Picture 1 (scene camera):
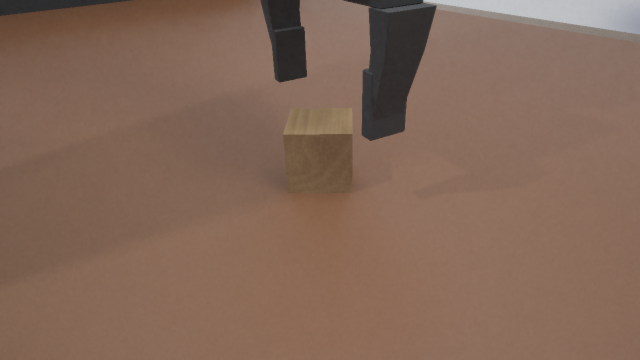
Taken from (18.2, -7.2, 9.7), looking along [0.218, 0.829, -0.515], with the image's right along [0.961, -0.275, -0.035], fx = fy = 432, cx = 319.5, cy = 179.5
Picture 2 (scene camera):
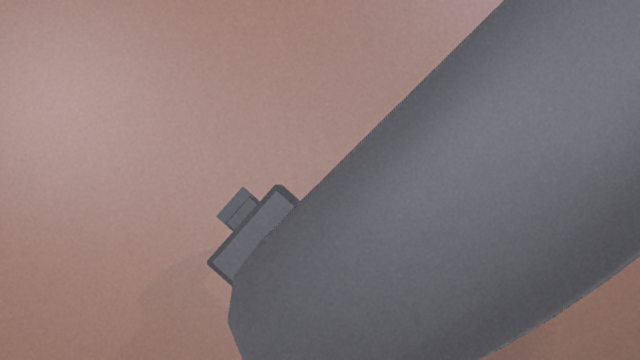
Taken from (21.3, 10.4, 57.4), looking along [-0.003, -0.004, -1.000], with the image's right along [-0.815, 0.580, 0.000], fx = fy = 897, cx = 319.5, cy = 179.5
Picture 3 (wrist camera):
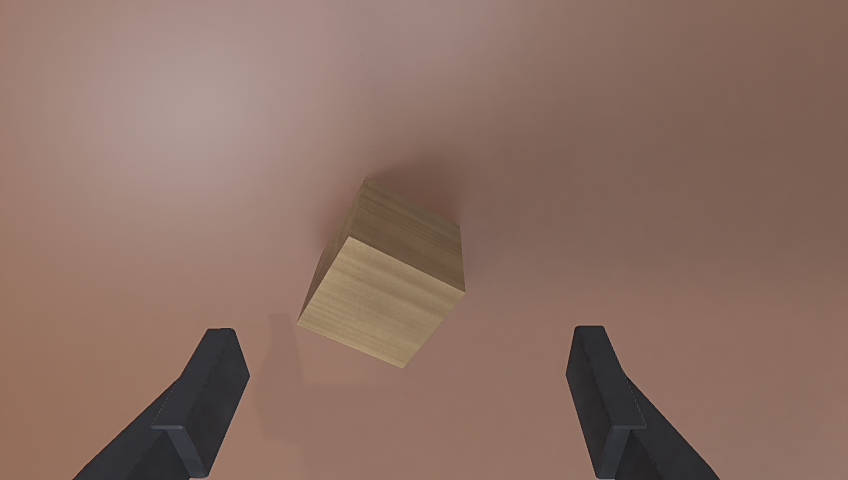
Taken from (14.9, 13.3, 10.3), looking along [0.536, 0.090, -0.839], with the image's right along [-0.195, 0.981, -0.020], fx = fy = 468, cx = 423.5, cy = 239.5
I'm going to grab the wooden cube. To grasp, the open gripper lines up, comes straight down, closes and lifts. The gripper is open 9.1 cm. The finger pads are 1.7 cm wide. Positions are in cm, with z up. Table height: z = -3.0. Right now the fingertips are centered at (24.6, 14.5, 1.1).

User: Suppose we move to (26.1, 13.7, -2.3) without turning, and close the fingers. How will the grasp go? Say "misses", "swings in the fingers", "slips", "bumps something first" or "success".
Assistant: slips

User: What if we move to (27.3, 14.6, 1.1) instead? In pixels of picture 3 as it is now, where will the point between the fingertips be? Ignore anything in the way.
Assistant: (394, 412)

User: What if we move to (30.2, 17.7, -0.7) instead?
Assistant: (465, 432)

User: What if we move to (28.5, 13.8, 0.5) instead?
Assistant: (364, 417)

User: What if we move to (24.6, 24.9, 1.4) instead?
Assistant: (754, 414)

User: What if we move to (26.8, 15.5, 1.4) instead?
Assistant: (424, 415)

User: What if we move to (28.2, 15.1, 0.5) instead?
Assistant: (404, 415)

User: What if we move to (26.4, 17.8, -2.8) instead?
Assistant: (488, 321)
